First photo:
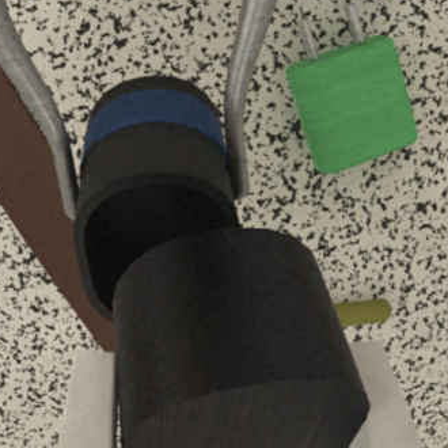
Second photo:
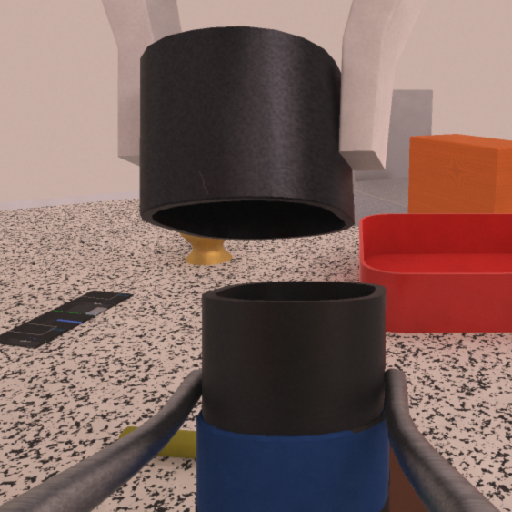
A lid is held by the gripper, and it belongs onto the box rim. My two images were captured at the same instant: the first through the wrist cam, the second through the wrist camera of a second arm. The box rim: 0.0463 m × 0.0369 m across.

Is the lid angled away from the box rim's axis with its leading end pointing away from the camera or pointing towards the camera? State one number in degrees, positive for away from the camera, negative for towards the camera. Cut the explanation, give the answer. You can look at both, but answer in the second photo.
-9
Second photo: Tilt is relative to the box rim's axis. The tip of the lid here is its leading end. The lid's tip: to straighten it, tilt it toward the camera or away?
Away, by 9°.
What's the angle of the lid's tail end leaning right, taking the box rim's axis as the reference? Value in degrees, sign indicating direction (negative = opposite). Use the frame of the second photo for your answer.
-2
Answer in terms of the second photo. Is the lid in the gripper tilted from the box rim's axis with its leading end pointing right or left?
Right
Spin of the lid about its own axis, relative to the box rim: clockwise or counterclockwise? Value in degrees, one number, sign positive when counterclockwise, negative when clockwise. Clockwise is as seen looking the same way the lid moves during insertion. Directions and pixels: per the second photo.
-6
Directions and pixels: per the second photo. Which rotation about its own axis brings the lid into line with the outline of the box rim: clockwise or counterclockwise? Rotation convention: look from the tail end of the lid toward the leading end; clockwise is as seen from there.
Counterclockwise
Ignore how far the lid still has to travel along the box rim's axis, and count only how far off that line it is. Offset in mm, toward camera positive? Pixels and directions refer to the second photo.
-6.7 mm
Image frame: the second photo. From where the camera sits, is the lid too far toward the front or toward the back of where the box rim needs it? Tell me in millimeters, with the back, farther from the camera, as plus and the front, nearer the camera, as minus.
+6.7 mm
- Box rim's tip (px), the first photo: (159, 260)
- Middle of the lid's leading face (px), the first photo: (215, 314)
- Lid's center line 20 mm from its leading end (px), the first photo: (231, 395)
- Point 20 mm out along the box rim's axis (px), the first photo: (161, 323)
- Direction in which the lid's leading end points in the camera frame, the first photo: [-0.07, -0.53, 0.84]
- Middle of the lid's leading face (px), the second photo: (256, 223)
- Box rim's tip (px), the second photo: (300, 289)
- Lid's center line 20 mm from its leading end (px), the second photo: (254, 137)
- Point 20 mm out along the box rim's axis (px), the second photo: (300, 197)
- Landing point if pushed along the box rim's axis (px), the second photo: (256, 287)
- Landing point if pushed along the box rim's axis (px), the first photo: (209, 271)
